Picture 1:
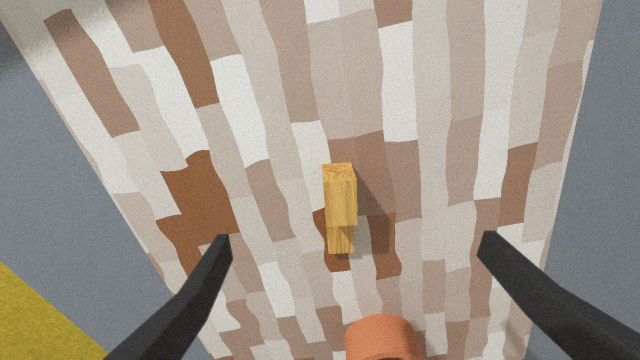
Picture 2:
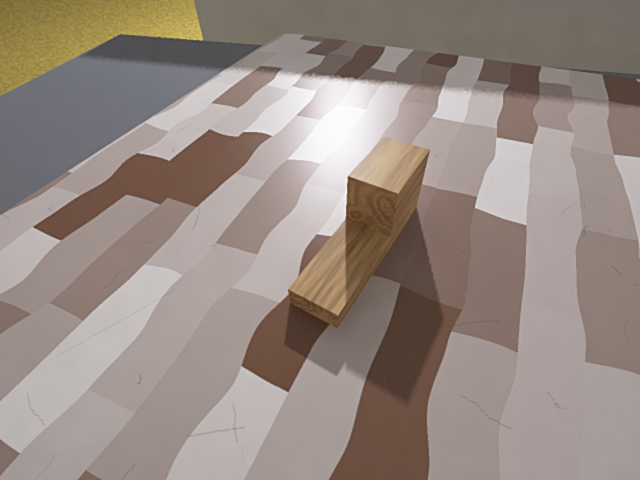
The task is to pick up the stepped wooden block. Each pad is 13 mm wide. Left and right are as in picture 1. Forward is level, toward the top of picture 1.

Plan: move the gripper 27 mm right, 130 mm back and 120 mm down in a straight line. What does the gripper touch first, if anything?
Nothing
